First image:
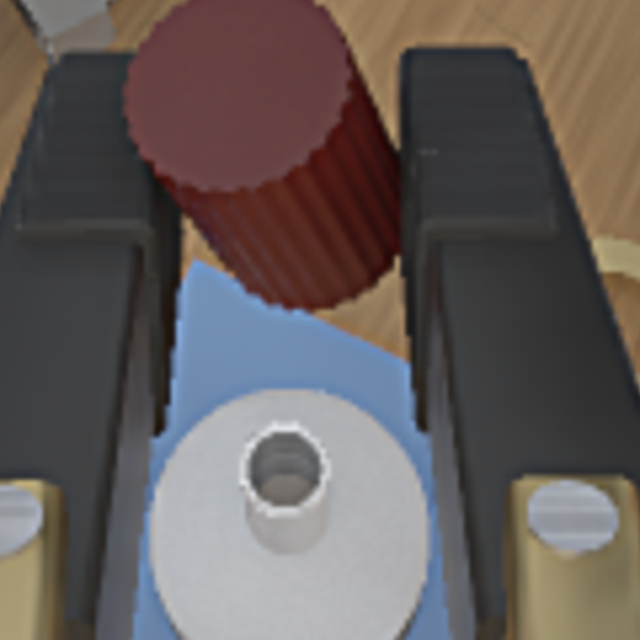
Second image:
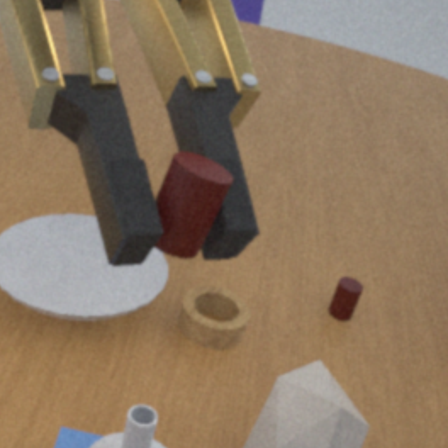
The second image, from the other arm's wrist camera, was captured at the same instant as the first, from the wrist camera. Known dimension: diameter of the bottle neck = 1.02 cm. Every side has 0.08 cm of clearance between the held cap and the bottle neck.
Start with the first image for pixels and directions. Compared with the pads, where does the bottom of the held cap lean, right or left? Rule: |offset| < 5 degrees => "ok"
Right
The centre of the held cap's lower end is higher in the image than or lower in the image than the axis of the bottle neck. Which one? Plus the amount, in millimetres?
Higher, 2 mm
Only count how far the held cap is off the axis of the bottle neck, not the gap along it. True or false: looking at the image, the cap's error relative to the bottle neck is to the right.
True
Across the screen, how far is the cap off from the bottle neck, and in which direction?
4 mm to the right
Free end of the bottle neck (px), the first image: (284, 468)
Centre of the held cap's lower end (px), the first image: (313, 213)
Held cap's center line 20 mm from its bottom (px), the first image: (247, 101)
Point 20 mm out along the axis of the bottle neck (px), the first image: (280, 418)
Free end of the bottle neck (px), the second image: (143, 415)
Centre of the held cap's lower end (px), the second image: (170, 241)
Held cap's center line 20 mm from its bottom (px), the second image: (199, 177)
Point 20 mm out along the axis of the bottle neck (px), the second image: (152, 372)
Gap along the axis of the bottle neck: 70 mm
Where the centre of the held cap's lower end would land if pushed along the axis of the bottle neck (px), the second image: (134, 420)
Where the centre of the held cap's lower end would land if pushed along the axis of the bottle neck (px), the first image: (316, 452)
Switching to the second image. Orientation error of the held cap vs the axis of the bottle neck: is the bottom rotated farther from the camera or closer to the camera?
Closer
